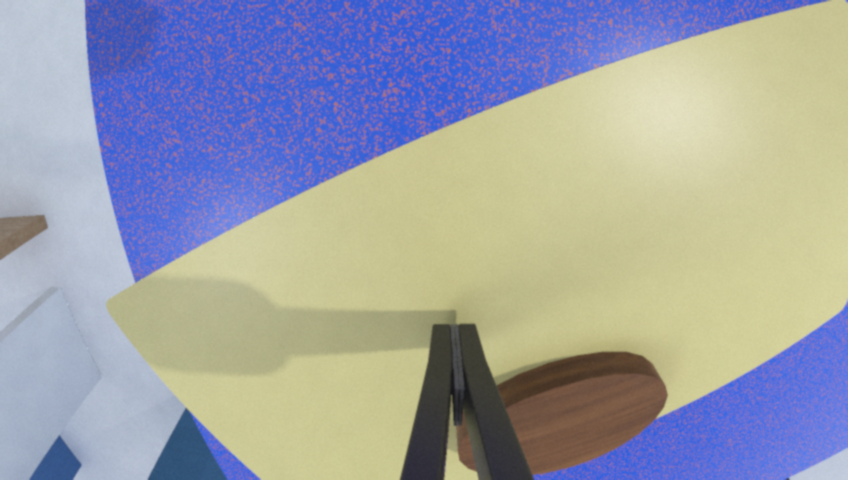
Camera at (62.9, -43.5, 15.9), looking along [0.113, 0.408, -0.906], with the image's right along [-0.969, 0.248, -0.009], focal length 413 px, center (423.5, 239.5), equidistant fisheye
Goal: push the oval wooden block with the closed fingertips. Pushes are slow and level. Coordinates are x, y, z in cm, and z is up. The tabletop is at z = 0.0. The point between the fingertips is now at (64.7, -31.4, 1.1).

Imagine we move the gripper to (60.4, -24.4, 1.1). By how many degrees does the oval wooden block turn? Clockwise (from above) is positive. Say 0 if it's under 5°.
0
